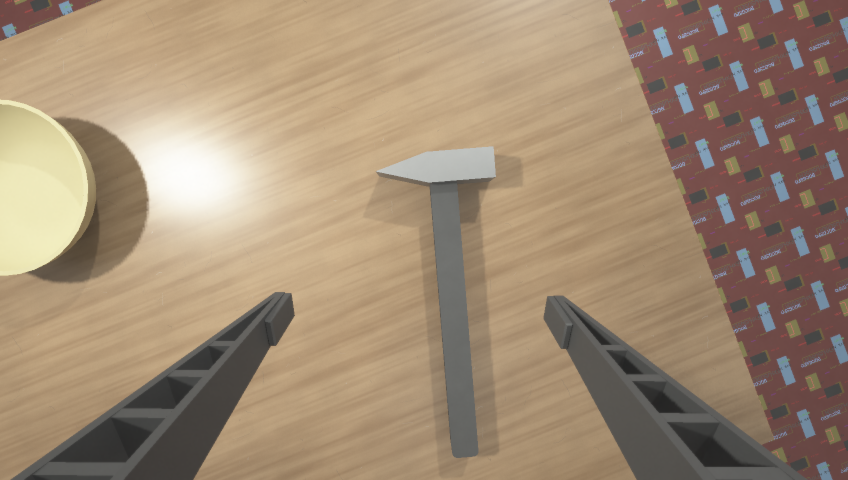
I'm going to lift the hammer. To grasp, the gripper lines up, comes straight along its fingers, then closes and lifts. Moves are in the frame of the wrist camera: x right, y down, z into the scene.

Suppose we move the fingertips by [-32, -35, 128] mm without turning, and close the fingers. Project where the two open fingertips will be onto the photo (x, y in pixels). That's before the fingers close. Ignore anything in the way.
[317, 223] and [439, 224]

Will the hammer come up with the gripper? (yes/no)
no
